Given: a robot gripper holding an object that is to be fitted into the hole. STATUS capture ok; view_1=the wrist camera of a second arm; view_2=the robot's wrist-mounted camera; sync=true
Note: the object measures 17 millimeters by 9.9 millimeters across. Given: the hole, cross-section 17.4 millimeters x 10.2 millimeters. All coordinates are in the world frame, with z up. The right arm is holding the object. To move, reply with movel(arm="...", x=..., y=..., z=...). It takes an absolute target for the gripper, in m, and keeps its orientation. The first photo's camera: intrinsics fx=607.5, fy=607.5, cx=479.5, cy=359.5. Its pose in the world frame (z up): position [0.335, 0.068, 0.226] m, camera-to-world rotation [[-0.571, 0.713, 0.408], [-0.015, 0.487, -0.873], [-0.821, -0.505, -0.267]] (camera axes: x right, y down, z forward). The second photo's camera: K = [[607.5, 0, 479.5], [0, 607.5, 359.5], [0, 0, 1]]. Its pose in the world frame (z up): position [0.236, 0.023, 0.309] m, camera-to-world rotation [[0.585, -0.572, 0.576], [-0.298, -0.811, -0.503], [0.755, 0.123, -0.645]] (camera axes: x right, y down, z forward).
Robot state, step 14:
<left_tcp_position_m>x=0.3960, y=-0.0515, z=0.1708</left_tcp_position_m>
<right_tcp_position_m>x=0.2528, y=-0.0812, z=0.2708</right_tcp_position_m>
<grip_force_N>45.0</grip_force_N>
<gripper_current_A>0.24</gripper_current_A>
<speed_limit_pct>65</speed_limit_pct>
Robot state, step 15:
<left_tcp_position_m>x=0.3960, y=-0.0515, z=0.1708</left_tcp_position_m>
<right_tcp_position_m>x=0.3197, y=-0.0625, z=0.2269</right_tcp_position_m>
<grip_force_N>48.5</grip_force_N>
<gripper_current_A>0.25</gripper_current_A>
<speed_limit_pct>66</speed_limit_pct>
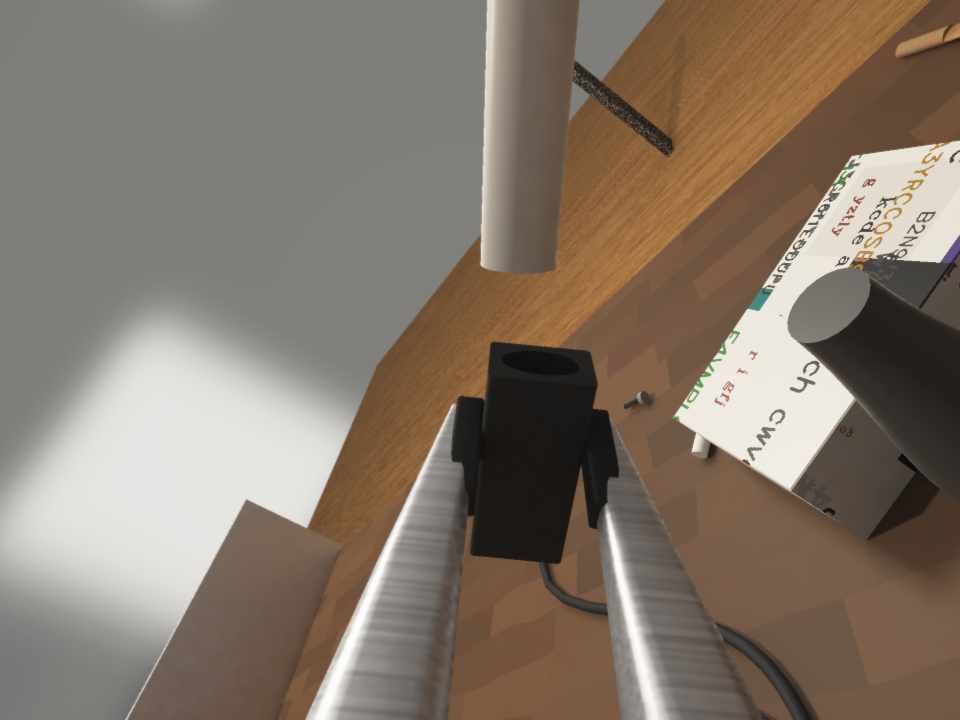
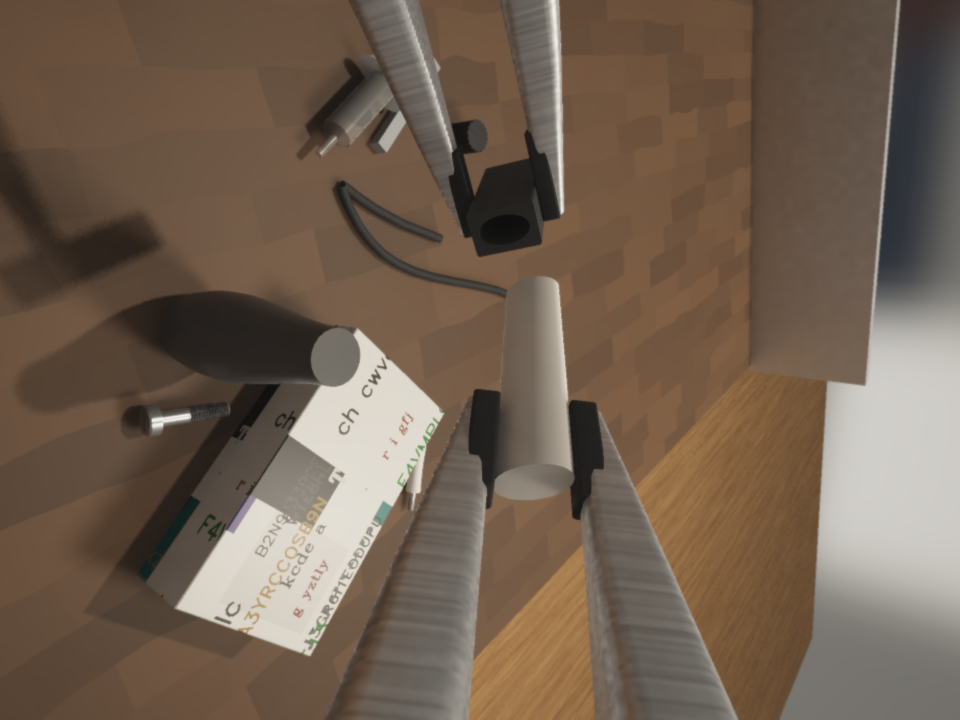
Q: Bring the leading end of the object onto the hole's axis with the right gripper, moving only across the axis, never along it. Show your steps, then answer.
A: Now at x=0.3197, y=-0.0625, z=0.2269
Move by x=-0.0031, y=0.0166, z=-0.0053
x: 0.3197 - 0.0031 = 0.3166
y: -0.0625 + 0.0166 = -0.0459
z: 0.2269 - 0.0053 = 0.2216
Answer: movel(arm="right", x=0.3166, y=-0.0459, z=0.2216)
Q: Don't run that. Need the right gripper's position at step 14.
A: x=0.2528, y=-0.0812, z=0.2708
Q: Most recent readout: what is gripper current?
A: 0.25 A
